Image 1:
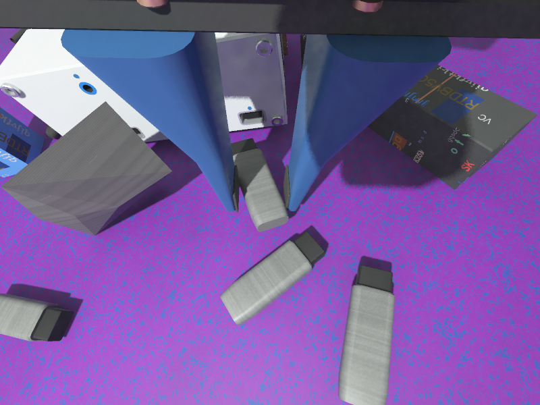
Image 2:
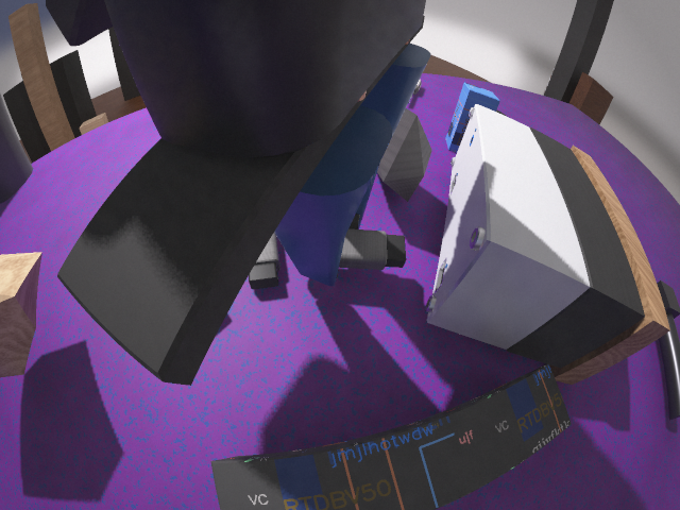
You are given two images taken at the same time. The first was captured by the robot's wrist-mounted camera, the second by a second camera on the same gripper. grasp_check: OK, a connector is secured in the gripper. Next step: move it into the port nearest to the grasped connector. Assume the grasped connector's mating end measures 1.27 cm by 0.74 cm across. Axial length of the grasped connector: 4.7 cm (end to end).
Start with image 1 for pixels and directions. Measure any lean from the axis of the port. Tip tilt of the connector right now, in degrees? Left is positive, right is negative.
+19°
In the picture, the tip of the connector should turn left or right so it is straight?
right
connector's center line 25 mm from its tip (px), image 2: (346, 248)
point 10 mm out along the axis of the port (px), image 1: (252, 131)
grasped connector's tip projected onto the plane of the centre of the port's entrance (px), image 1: (242, 119)
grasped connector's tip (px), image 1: (241, 145)
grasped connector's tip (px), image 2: (403, 251)
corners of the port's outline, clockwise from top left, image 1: (238, 113), (263, 110), (265, 121), (242, 124)
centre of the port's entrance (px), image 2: (440, 275)
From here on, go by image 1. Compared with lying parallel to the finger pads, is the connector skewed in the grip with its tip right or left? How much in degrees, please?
left, 19 deg
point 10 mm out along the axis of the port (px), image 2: (419, 267)
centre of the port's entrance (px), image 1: (252, 117)
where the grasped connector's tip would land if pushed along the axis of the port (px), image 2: (442, 266)
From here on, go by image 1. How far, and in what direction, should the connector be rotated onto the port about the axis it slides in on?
10 degrees counterclockwise
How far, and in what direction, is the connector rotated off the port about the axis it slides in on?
10 degrees clockwise
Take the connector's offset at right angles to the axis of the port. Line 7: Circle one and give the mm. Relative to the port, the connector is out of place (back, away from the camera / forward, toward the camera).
Back, away from the camera, 1.6 mm
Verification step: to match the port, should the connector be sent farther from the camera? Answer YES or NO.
NO
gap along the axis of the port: 18.4 mm
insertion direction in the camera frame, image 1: [-0.02, -0.89, 0.46]
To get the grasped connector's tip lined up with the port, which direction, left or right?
right
